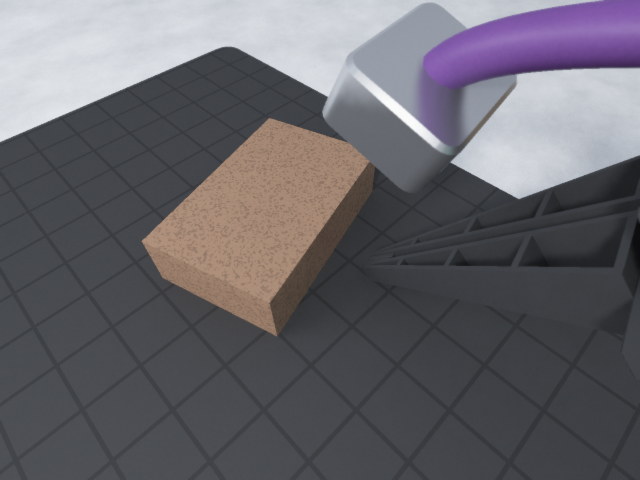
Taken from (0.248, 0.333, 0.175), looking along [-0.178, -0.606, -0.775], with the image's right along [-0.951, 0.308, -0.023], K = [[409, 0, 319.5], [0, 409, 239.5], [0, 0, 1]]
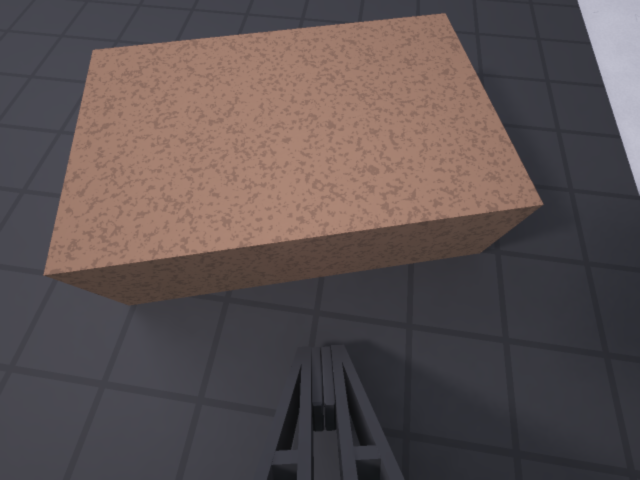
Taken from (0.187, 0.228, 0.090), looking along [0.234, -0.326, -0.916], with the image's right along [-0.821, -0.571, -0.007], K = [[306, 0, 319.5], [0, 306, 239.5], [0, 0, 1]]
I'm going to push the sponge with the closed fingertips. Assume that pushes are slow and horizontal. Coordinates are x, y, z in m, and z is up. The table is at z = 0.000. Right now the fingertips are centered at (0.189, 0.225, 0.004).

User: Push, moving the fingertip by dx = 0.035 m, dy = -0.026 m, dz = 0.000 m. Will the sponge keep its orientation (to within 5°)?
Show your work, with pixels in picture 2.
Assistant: The push goes from (321, 359) to (277, 220).
In picture 2, it goes mostly up.
The center of mass is at (292, 154). Projected to the push's height, it's at (295, 175).
The push's line passes left of the center of mass.
Pushing up, left of the center of mass, turns it clockwise.
Answer: No
